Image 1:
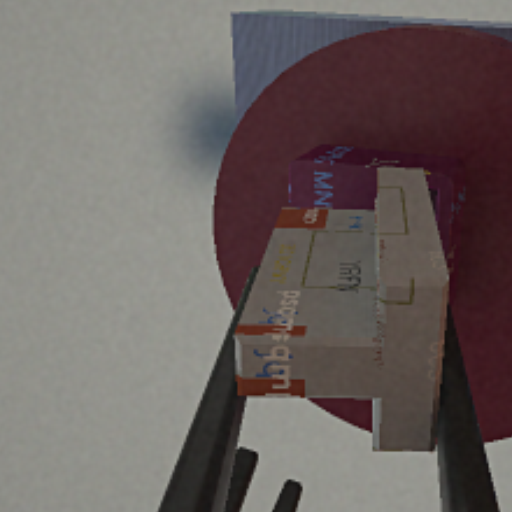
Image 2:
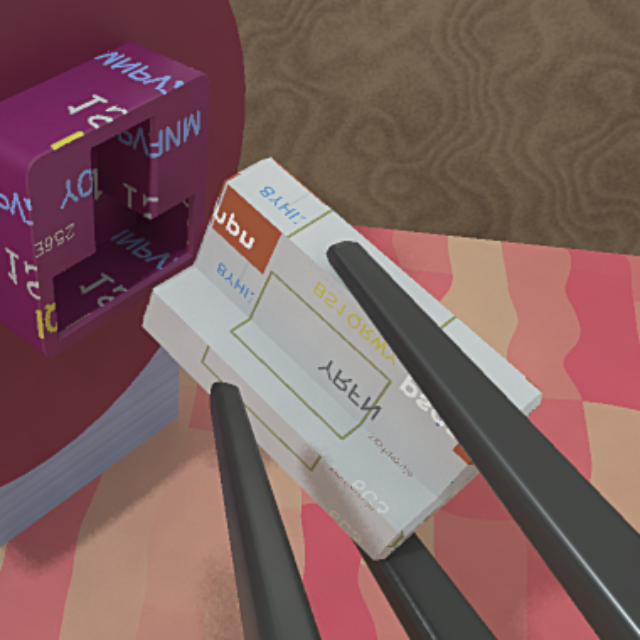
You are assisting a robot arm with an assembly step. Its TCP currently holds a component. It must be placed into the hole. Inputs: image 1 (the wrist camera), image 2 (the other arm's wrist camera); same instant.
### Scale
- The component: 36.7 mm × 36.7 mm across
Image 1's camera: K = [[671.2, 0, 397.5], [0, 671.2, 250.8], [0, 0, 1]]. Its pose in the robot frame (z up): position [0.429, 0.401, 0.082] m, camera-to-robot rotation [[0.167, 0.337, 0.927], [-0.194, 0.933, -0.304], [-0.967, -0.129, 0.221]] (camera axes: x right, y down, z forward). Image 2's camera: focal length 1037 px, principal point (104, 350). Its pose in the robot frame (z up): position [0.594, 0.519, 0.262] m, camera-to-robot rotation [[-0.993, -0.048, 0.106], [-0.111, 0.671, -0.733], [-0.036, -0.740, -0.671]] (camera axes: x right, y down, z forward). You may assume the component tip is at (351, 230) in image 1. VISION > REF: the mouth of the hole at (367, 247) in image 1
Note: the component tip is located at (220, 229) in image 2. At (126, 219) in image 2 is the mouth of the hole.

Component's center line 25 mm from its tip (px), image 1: (348, 269)
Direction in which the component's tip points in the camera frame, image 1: [-0.03, -0.39, 0.92]
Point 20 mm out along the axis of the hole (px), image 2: (196, 259)
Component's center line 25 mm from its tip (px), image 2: (307, 309)
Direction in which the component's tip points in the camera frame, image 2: [-0.65, -0.67, 0.35]
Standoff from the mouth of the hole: 16.3 mm
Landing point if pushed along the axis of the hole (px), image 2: (164, 198)
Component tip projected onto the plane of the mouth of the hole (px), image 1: (368, 212)
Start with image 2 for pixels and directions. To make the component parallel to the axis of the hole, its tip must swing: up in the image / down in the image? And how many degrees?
13° down
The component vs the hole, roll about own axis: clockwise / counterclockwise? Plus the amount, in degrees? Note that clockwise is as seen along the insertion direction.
1° clockwise
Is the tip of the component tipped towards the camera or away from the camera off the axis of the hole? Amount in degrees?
11° towards
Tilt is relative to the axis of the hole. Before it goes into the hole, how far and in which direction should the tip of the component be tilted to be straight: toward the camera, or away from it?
11° away from the camera
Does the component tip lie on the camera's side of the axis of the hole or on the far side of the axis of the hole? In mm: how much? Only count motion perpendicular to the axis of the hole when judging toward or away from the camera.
8.2 mm to the far side
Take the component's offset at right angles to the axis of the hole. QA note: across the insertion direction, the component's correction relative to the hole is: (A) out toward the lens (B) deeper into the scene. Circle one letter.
A
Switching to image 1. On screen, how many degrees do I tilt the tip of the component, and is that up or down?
2°, down
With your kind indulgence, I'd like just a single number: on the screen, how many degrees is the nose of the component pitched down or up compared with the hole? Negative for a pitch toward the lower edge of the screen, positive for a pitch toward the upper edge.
+2°
